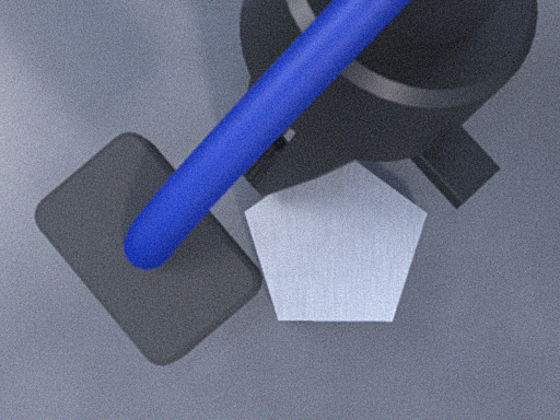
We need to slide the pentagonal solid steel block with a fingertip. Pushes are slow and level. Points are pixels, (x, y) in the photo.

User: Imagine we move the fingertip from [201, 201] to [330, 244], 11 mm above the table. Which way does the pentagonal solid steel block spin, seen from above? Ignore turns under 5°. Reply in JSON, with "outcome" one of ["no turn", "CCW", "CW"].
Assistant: {"outcome": "no turn"}
